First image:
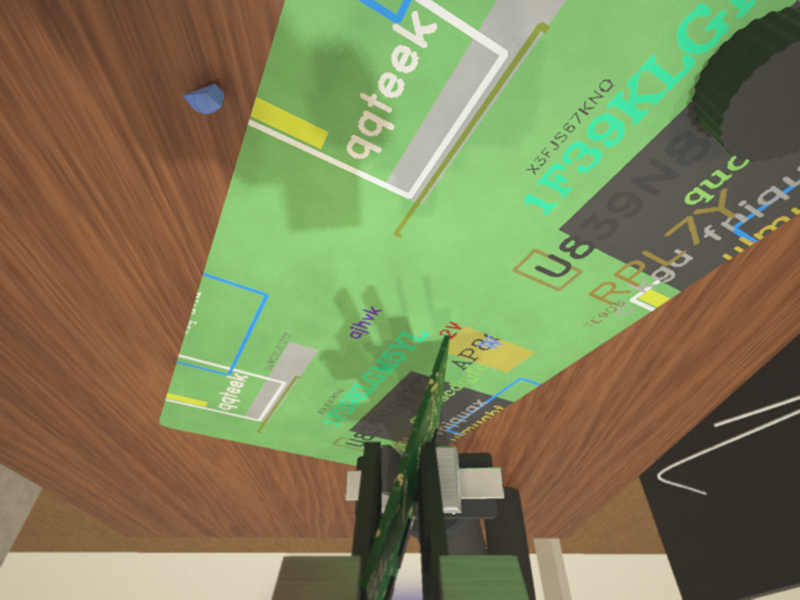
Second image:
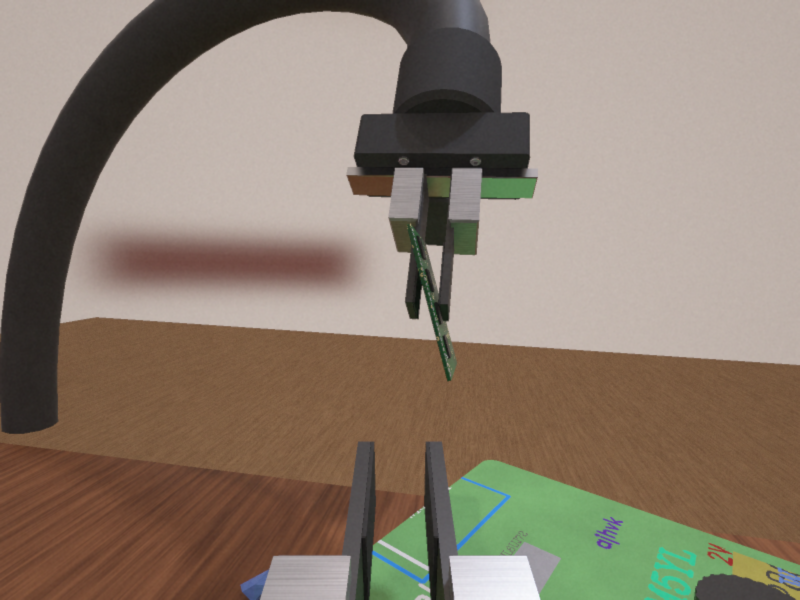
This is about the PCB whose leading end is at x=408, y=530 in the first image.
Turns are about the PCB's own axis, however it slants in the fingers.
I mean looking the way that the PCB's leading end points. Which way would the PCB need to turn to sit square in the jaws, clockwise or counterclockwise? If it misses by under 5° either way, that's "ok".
counterclockwise
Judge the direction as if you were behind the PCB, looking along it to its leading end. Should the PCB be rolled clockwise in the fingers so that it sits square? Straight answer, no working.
no
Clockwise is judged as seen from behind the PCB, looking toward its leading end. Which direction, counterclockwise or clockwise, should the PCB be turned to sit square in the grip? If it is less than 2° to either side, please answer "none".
counterclockwise
